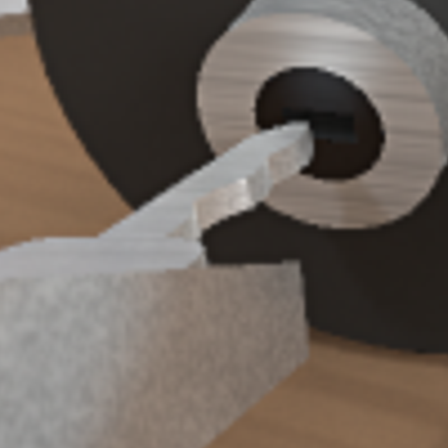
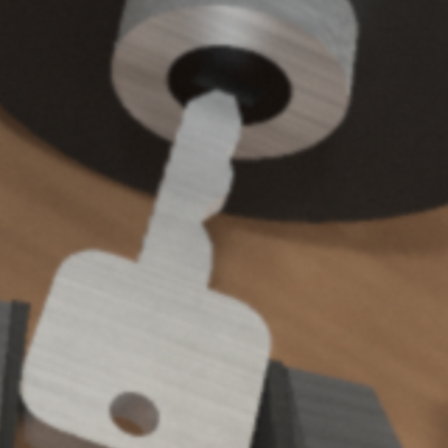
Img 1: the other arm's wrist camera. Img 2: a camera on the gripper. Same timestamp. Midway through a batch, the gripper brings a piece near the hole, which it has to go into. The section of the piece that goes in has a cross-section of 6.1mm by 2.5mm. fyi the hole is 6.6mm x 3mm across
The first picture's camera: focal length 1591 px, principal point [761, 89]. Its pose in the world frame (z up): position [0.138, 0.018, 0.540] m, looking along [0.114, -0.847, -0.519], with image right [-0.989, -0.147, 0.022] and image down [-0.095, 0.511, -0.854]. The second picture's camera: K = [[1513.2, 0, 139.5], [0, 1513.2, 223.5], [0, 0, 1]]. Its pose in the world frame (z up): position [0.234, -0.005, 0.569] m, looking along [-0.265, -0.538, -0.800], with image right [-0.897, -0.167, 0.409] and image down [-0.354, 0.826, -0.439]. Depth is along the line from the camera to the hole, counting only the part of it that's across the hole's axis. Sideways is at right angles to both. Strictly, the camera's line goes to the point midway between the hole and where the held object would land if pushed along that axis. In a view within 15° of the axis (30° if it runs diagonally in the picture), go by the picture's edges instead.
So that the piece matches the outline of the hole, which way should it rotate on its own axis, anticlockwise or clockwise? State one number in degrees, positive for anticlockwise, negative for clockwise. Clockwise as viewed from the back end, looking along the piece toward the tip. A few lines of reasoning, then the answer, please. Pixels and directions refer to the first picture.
Across its tip, its midline runs from [299, 123] to [305, 150]
Matched to the hole, that would run from [301, 123] to [303, 149]
So it's rolled about 11° anticlockwise
=> -11
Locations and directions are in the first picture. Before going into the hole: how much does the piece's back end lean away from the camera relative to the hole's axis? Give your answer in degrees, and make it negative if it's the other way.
-3
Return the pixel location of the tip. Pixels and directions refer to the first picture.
[302, 136]
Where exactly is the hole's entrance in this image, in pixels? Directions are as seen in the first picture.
[319, 125]
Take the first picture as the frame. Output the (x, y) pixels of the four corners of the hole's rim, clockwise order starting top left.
[282, 107], [352, 114], [356, 142], [286, 135]
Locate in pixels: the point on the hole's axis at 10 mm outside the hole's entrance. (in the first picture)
[274, 187]
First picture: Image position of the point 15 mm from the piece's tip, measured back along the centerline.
[201, 206]
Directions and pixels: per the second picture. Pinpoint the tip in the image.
[221, 102]
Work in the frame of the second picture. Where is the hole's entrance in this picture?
[229, 86]
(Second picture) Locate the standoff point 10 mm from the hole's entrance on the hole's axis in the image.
[214, 171]
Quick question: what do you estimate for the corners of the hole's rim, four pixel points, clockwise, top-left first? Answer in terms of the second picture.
[205, 65], [267, 91], [252, 107], [191, 81]
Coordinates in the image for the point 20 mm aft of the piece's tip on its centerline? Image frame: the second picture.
[178, 251]
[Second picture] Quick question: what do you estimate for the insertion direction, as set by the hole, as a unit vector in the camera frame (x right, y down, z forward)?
[0.17, -0.83, 0.54]
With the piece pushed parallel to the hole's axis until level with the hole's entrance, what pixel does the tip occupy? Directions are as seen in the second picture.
[224, 83]
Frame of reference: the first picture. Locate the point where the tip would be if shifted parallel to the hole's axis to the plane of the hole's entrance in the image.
[312, 122]
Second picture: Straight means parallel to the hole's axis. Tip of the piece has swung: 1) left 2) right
2
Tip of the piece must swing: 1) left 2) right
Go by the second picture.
1
